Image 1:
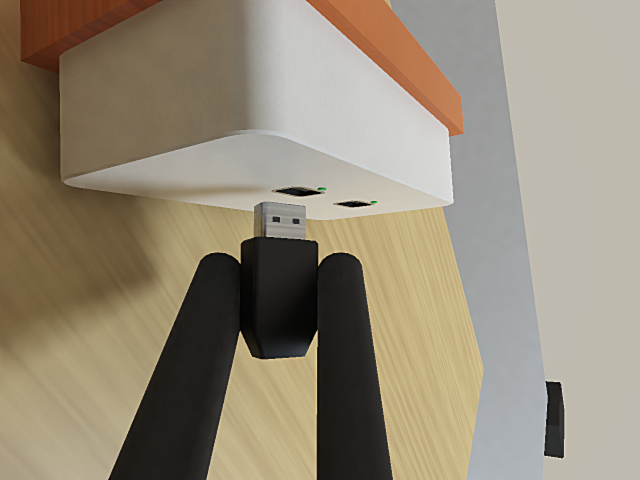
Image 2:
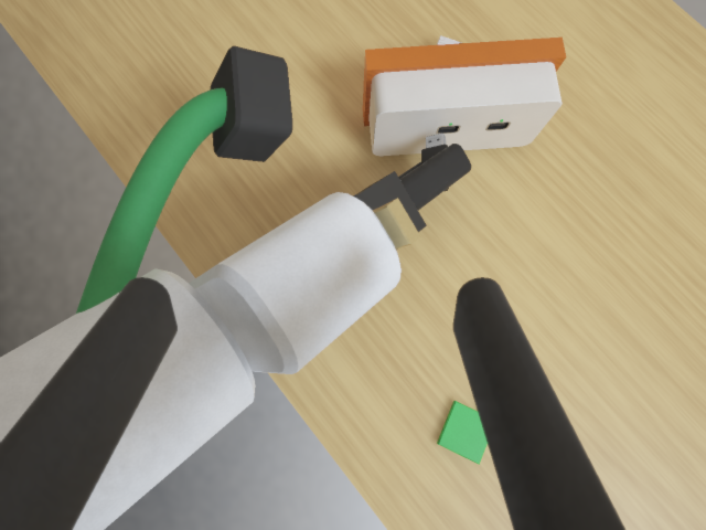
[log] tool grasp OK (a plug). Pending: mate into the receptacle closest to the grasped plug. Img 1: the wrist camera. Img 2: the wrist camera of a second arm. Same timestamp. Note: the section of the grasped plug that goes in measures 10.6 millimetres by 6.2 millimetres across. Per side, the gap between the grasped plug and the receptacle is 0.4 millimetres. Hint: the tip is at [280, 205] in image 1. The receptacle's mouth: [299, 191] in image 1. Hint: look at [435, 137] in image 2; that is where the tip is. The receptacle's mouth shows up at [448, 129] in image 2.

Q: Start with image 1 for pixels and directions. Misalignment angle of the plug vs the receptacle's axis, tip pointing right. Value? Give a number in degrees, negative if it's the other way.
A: 3.2

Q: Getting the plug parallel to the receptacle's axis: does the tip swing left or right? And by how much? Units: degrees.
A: 3.2° left

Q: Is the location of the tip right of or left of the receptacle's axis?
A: left

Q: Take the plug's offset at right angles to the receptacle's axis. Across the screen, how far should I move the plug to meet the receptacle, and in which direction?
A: 4.4 mm to the right

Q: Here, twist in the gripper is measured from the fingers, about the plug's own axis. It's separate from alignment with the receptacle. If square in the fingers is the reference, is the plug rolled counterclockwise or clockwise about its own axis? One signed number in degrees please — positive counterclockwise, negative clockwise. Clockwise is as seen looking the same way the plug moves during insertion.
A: -30.2

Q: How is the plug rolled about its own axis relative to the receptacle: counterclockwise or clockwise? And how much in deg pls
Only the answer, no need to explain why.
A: 28.7° counterclockwise

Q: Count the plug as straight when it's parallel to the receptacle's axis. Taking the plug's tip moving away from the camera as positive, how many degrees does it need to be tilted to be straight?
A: -3.3°

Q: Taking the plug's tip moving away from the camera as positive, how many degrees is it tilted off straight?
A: 3.3°

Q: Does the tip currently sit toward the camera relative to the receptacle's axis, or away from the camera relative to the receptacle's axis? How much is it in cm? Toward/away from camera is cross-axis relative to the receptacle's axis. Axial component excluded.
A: 0.64 cm toward

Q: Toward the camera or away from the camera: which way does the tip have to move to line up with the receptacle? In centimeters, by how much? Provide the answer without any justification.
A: 0.64 cm away

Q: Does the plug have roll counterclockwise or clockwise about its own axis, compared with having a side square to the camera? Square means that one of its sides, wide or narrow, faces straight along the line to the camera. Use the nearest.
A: clockwise
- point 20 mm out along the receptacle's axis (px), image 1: [303, 277]
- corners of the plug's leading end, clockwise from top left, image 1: [252, 205], [263, 200], [308, 205], [295, 210]
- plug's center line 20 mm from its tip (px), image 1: [279, 297]
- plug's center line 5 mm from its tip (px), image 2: [435, 145]
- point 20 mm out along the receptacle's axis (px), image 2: [452, 161]
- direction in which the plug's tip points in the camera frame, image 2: [0.00, -0.98, 0.21]
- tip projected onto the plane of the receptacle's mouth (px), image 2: [434, 130]
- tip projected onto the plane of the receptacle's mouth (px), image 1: [279, 187]
